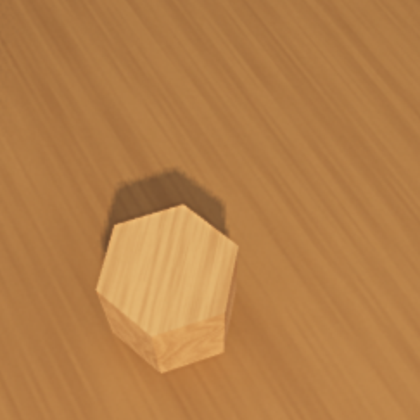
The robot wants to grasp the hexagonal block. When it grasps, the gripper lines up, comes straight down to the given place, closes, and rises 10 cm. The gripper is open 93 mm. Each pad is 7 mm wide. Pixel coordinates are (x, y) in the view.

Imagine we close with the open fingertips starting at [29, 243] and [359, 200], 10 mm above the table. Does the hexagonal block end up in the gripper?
No
